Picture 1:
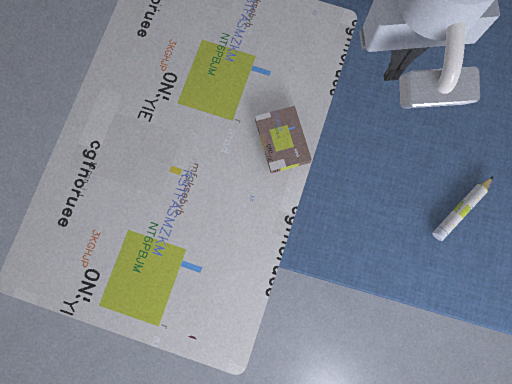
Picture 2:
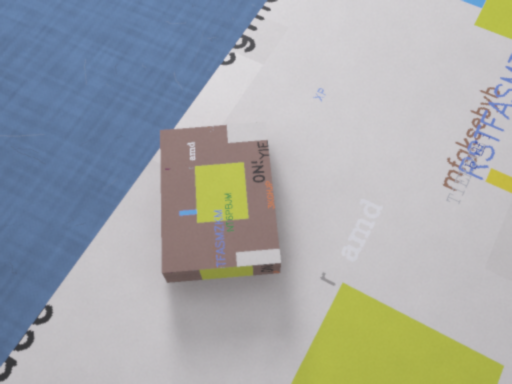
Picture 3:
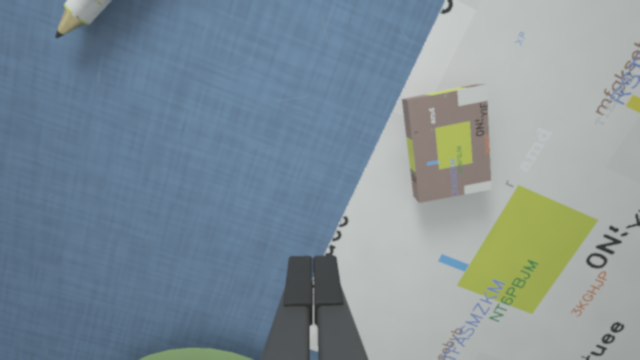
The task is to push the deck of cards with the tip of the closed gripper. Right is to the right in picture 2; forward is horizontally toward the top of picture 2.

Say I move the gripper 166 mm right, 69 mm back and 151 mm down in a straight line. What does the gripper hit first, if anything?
Nothing
